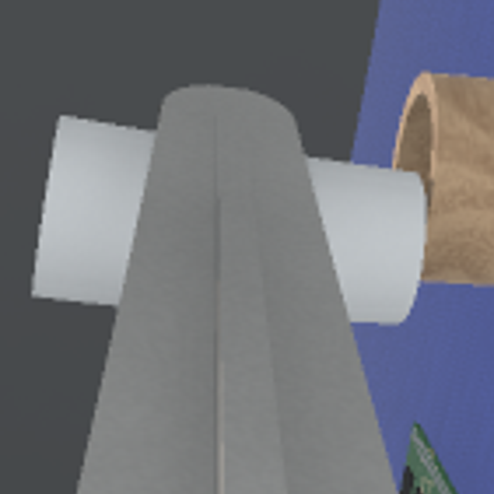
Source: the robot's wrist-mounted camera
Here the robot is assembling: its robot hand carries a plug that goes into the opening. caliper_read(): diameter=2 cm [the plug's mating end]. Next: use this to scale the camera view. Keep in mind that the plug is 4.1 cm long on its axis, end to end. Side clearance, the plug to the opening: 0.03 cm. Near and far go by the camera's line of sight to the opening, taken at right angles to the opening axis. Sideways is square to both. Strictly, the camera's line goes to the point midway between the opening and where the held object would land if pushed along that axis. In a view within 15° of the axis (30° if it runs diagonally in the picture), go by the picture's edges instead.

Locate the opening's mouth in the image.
[411, 175]

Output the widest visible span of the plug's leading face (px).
151

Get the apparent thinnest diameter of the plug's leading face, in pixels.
35

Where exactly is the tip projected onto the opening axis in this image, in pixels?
[400, 174]

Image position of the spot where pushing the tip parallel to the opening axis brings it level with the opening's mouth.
[417, 248]

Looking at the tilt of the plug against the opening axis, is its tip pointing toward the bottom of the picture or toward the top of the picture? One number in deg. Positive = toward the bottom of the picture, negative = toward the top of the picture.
0

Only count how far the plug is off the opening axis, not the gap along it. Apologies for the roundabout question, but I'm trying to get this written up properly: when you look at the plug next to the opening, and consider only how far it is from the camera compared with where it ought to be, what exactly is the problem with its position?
It's too close to the camera

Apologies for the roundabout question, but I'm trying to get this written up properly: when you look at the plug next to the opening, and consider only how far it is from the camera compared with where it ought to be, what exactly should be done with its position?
Move it farther from the camera

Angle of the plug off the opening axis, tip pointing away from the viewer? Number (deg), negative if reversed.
1
